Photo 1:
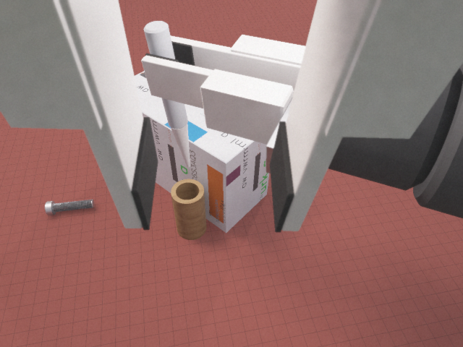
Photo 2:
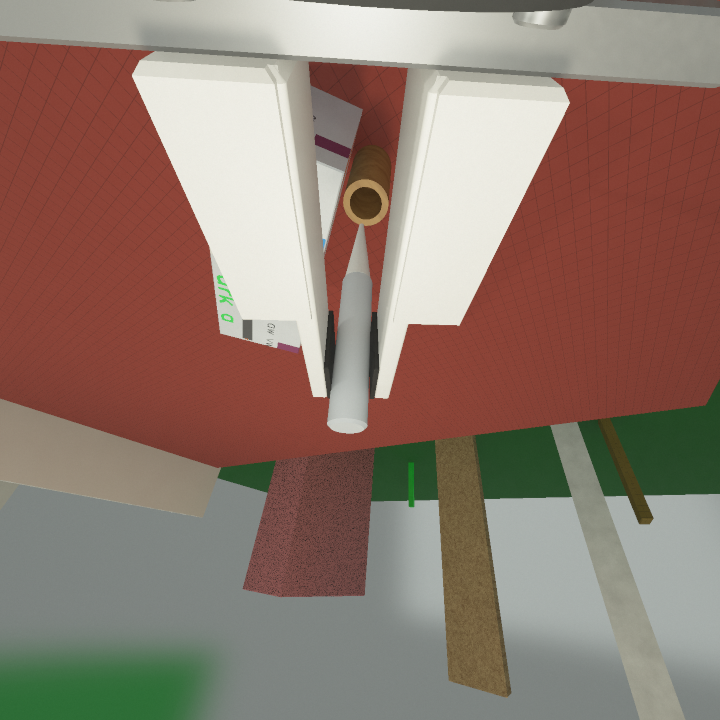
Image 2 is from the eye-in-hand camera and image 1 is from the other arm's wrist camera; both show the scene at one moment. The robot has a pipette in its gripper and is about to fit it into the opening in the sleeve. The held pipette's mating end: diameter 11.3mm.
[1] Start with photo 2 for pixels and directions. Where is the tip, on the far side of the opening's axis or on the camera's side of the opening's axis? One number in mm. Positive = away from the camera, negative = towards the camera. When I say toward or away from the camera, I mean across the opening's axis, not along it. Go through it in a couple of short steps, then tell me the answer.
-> Photo 2: tip at (361, 225), opening at (365, 204)
Photo 1: tip at (188, 166), opening at (187, 191)
Let g be the gap along the axis, d the offset away from photo 2's camera, and s the offset to the right in photo 2
s ≈ -0.2 mm
In photo 2 it looks 9.5 mm out along the axis: 0.45 g + 0.9 d = 9.5
In photo 1 it looks 17.3 mm out along the axis: 0.67 g + 0.49 d - 0.56 s = 17.3
Solving: g = 28.3 mm, d = -3.6 mm
So: -3.6
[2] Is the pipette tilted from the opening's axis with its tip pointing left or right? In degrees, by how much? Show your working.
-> Tip at (361, 225)
50 mm back along its center line: (356, 301)
If it were straight, that would be at (349, 294)
The difference has a component of 7.5 px right
At about 2.51 px/mm, that's 7.5 / 2.51 = 3.0 mm
Its tail end leans asin(3.0 / 50) = 3° that way, so its tip points left
So: left, 3 deg
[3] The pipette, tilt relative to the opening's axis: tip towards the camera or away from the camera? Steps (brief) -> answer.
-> Tip at (361, 225)
50 mm back along its center line: (356, 301)
If it were straight, that would be at (349, 294)
The difference has a component of 6.2 px away from the camera
At about 1.87 px/mm, that's 6.2 / 1.87 = 3.3 mm
Its tail end leans asin(3.3 / 50) = 4° that way, so its tip points towards the camera
So: towards
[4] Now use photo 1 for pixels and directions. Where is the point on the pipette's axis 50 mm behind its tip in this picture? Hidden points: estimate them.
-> (175, 109)
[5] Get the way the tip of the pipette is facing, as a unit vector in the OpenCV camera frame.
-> [0.08, 0.67, 0.74]
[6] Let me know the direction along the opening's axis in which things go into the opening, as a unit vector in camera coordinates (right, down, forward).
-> [-0.01, 0.68, 0.73]
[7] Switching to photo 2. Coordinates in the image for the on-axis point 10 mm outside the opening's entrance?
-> (364, 213)
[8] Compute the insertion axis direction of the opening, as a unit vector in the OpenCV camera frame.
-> [0.09, -0.81, 0.58]
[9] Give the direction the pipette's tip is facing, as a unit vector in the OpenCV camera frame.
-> [0.04, -0.85, 0.52]
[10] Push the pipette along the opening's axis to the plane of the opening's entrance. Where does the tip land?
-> (366, 197)
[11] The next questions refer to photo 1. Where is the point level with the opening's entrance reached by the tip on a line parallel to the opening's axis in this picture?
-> (191, 192)
